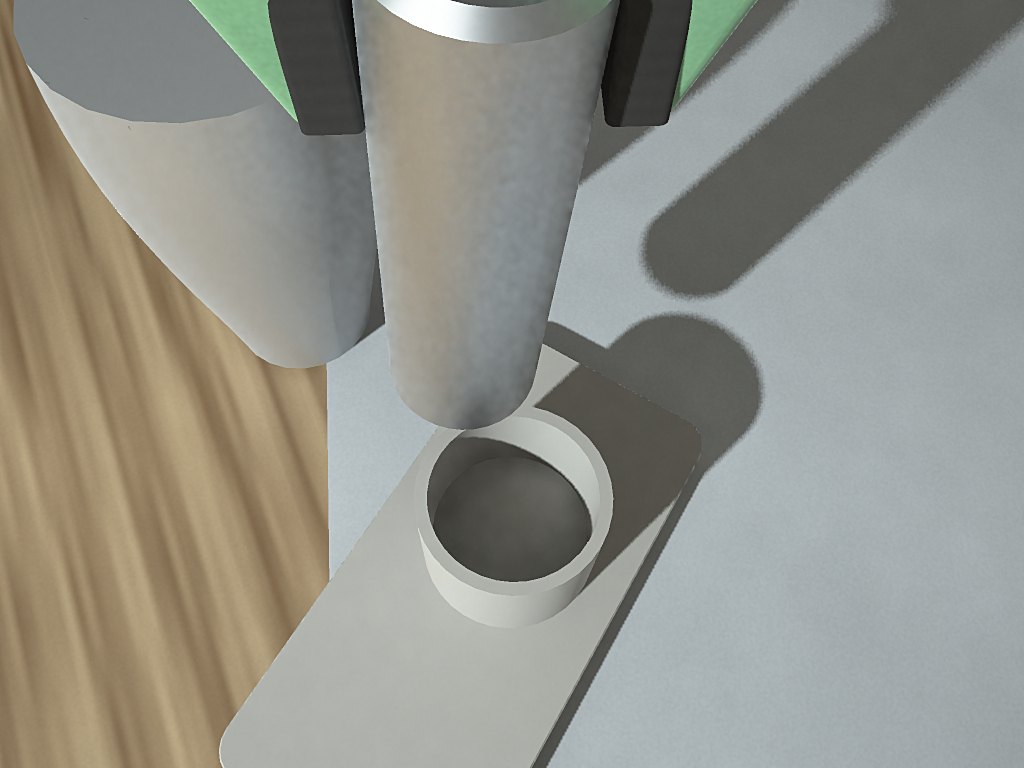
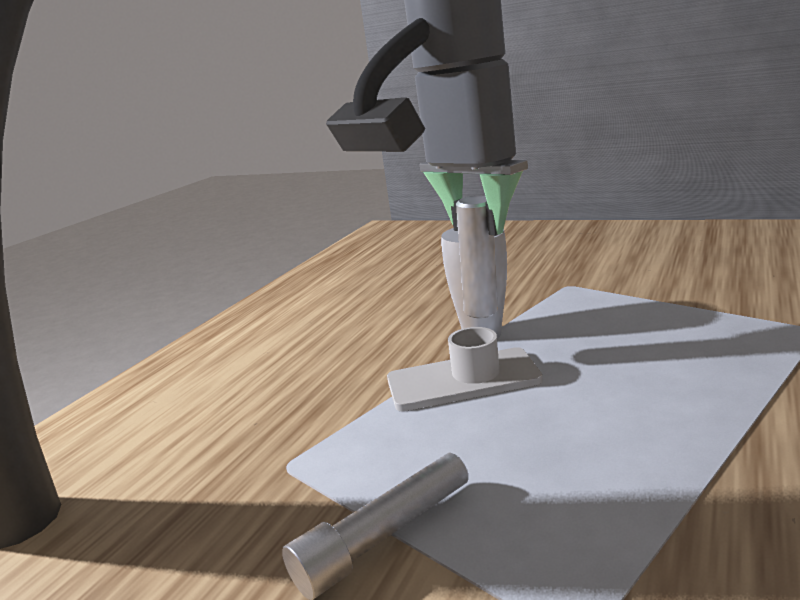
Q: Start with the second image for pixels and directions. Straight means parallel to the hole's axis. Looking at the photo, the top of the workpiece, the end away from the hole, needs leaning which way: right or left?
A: left
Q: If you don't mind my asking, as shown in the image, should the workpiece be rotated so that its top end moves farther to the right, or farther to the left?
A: Its top end should move 2° farther to the left.
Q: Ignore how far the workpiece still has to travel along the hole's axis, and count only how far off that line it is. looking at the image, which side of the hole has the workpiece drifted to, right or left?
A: right
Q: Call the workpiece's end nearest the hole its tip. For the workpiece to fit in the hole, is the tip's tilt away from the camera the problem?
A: Yes
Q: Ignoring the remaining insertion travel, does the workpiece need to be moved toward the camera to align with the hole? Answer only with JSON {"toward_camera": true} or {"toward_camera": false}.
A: {"toward_camera": true}
